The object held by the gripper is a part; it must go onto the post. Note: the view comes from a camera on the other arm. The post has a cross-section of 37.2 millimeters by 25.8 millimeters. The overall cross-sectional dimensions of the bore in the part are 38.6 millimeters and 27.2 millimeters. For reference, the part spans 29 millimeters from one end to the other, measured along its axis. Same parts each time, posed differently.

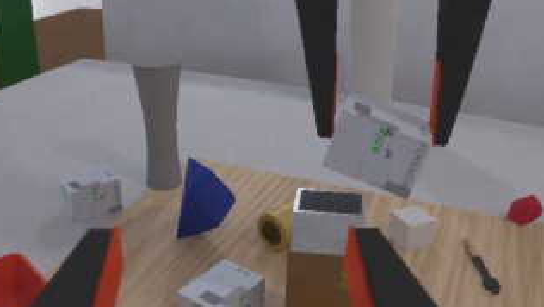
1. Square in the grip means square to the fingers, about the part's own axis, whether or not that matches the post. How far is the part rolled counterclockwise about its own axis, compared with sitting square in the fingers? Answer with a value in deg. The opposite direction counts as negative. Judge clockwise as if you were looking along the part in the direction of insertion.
-7
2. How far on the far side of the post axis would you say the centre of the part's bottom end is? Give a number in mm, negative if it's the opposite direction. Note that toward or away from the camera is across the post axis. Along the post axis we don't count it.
-11

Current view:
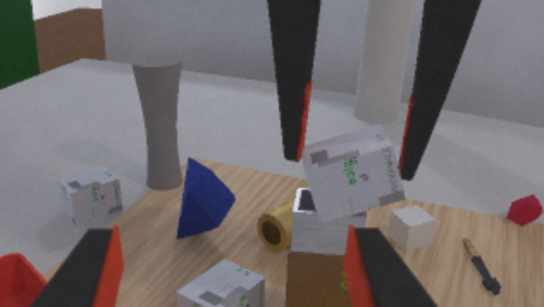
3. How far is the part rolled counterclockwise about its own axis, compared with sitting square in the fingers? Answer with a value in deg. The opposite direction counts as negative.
14
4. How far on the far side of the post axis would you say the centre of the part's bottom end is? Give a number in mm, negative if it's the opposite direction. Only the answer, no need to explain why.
-7

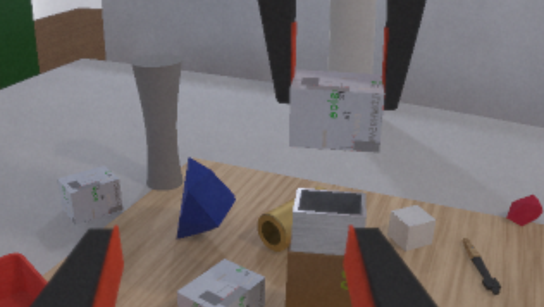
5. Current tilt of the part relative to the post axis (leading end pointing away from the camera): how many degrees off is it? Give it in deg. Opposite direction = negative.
0
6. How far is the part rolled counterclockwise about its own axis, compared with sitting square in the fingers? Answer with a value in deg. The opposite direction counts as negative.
0
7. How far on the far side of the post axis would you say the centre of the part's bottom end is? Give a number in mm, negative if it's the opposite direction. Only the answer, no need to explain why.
0

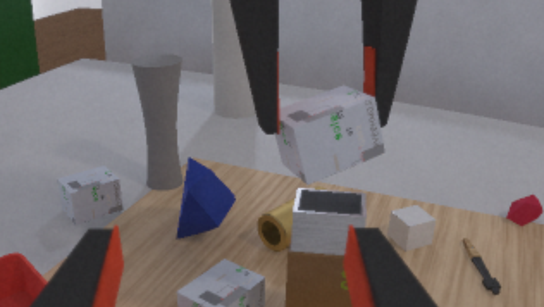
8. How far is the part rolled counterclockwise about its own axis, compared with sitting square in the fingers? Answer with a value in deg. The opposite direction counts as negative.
9
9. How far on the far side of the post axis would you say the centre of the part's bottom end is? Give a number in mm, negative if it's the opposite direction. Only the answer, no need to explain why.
-3

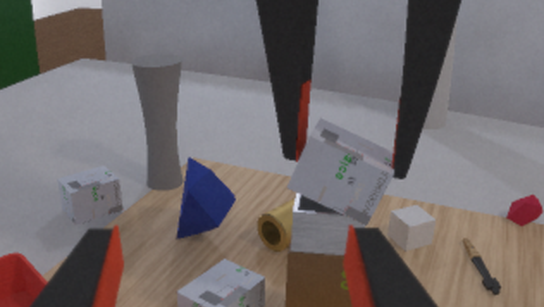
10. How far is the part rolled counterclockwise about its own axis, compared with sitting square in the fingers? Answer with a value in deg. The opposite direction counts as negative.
7
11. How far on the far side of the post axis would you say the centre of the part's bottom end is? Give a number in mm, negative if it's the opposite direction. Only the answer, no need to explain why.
-8
